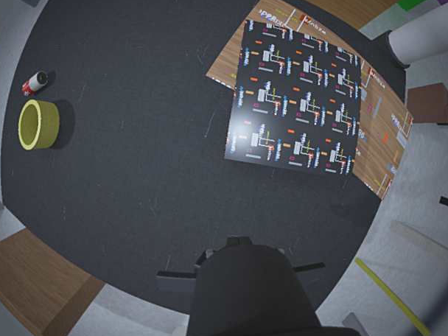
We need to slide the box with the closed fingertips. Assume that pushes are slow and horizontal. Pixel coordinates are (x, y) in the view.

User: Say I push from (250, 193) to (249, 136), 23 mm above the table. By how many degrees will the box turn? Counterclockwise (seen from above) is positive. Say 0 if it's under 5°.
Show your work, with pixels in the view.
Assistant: In the view, it goes mostly up.
The center of mass is at (298, 101).
The push's line passes left of the center of mass.
Pushing up, left of the center of mass, turns it clockwise.
Answer: -11
